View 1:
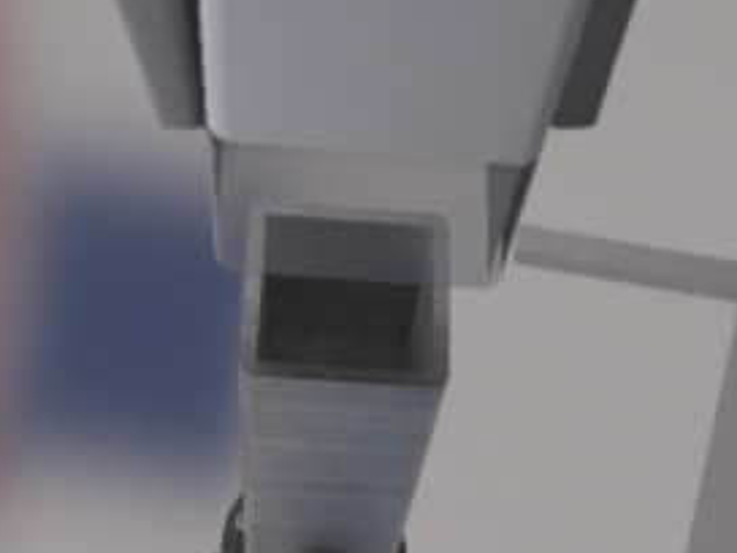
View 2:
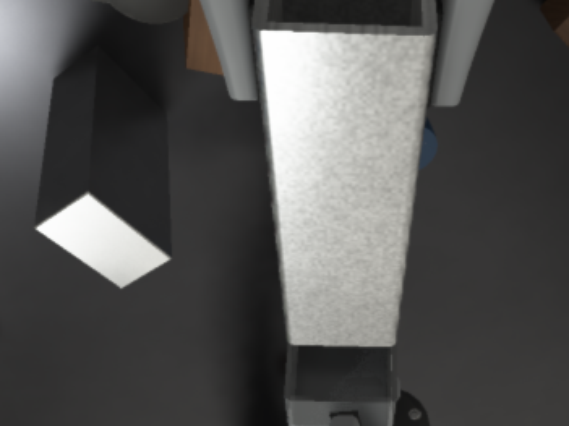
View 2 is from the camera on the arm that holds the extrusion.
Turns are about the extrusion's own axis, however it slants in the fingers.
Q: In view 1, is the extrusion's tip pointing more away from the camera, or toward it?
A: Toward

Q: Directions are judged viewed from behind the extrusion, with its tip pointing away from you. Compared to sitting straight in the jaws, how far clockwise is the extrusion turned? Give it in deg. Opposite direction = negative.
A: 0

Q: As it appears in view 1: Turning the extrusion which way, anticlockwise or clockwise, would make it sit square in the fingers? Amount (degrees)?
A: 0°
